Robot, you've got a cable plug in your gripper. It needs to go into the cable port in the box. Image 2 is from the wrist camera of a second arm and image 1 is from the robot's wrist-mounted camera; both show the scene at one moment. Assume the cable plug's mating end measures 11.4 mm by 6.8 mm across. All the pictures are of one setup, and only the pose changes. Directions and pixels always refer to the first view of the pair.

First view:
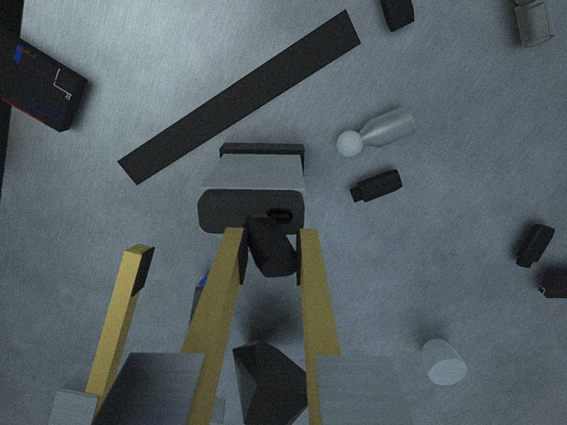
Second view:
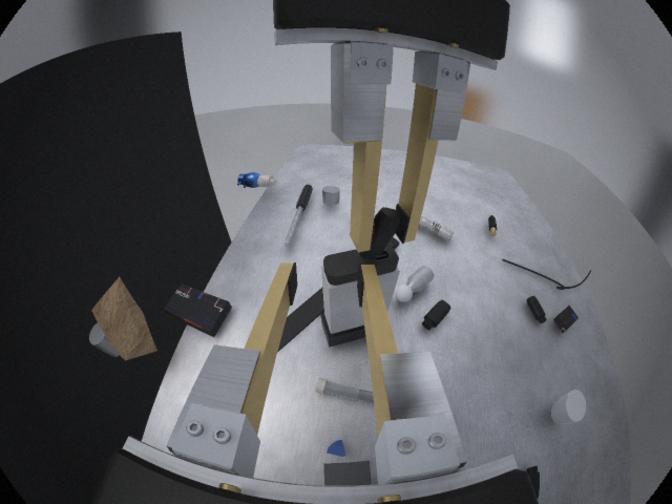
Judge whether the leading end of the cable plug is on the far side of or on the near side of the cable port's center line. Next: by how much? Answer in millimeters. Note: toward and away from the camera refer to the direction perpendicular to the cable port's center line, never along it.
Far side, 1.5 mm
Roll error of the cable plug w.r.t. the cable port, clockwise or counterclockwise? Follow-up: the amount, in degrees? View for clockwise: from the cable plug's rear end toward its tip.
Clockwise, 7°
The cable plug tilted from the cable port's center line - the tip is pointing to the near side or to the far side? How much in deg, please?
Near side, 3°
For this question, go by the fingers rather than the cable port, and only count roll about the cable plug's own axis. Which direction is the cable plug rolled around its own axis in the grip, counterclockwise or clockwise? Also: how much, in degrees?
Clockwise, 7°
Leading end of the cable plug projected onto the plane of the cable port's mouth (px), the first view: [257, 216]
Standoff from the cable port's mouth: 3.0 mm

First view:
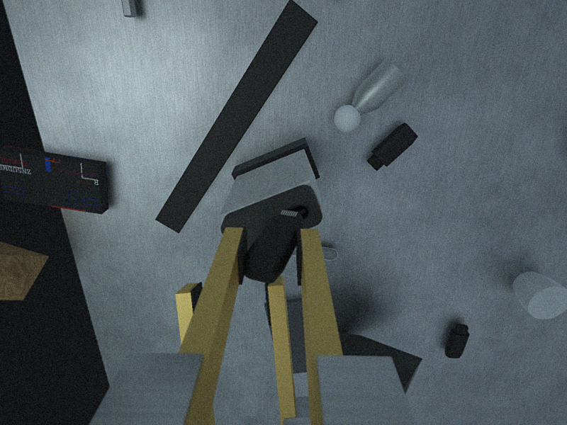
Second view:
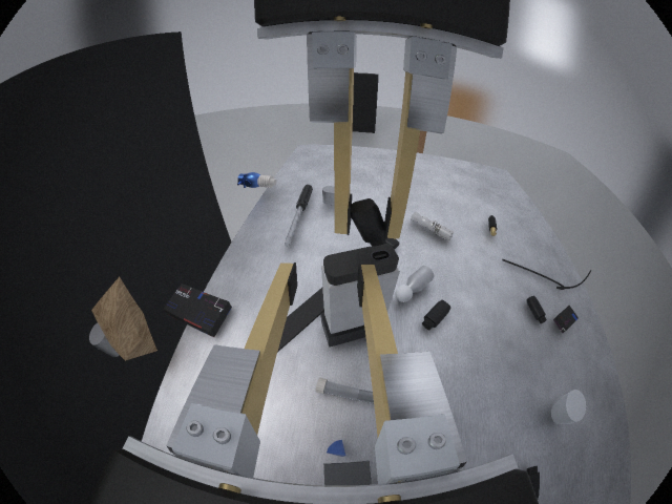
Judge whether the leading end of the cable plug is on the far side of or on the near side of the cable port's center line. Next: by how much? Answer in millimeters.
Near side, 3.6 mm
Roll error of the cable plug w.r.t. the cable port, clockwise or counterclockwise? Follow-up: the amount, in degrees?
Clockwise, 19°
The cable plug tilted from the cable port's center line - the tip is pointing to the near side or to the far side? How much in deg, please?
Near side, 13°
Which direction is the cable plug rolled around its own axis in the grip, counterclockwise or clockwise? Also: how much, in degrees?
Counterclockwise, 7°
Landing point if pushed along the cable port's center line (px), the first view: [291, 208]
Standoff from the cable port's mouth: 9.6 mm

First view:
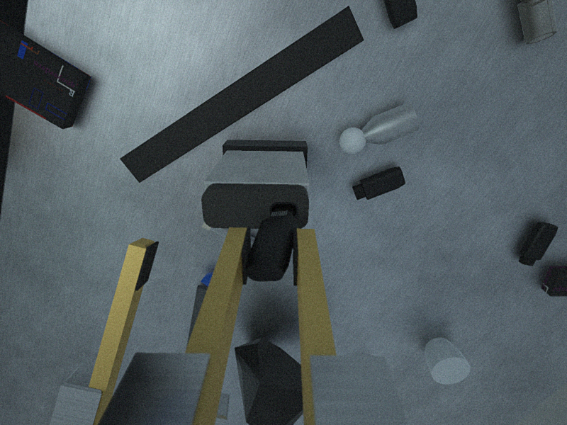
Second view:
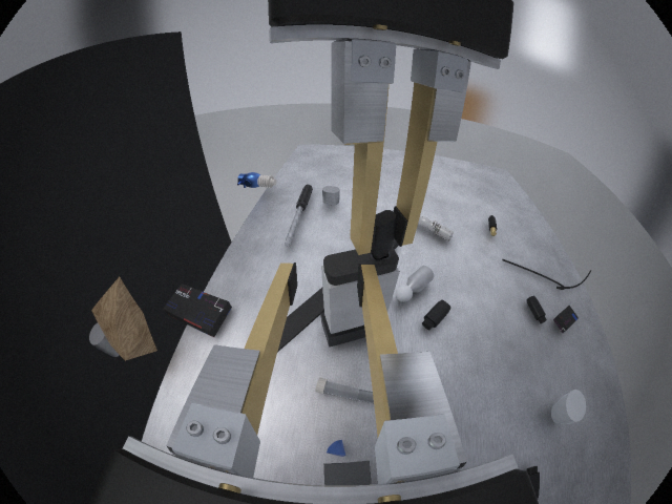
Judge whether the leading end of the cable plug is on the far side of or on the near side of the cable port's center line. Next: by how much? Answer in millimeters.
Far side, 1.4 mm
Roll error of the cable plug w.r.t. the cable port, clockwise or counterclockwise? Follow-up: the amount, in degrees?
Counterclockwise, 12°
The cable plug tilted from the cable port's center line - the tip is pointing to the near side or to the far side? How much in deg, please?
Near side, 11°
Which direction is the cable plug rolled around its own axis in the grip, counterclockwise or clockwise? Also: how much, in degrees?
Counterclockwise, 13°
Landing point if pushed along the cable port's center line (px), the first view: [281, 213]
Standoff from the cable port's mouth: 3.7 mm

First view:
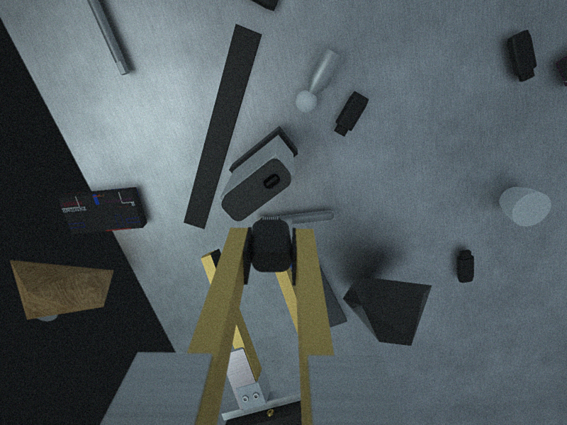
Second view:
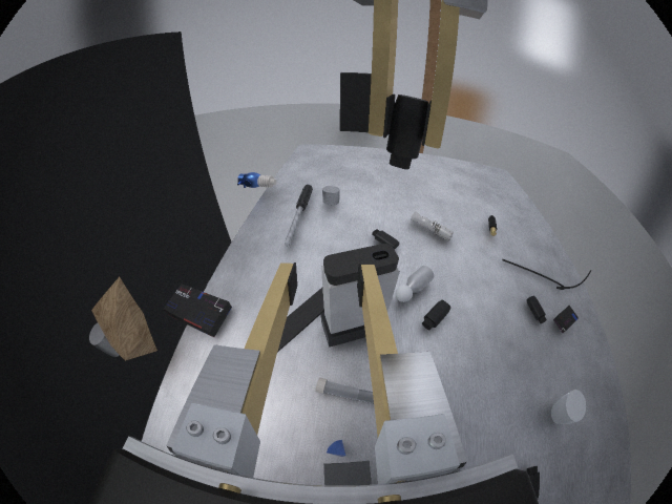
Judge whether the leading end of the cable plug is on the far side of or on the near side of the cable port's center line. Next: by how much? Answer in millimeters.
Near side, 1.9 mm
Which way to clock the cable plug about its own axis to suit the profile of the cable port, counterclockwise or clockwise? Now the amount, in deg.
Counterclockwise, 40°
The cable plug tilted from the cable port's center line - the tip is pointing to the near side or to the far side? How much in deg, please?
Far side, 4°
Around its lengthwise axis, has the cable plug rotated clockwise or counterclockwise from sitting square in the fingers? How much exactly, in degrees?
0°
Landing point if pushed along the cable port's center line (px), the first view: [274, 179]
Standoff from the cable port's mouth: 67.8 mm
